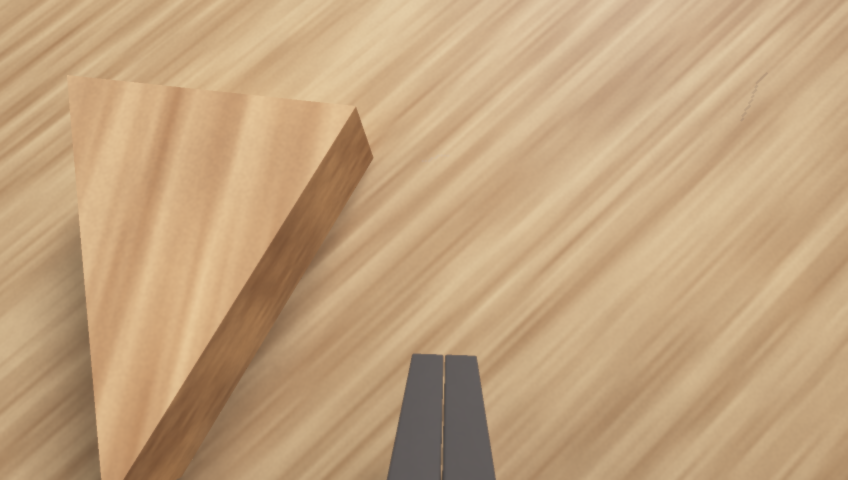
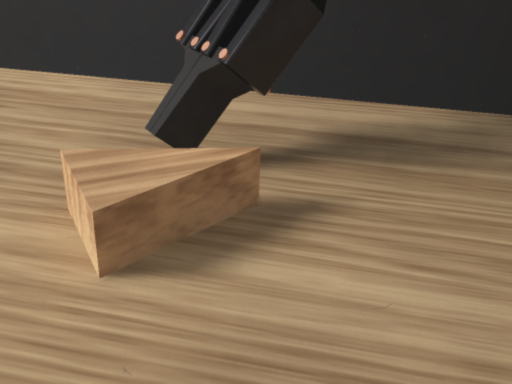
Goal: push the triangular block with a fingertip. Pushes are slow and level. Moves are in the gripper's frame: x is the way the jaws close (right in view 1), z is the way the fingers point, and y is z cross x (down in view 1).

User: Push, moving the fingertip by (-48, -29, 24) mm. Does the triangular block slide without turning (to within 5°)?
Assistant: No
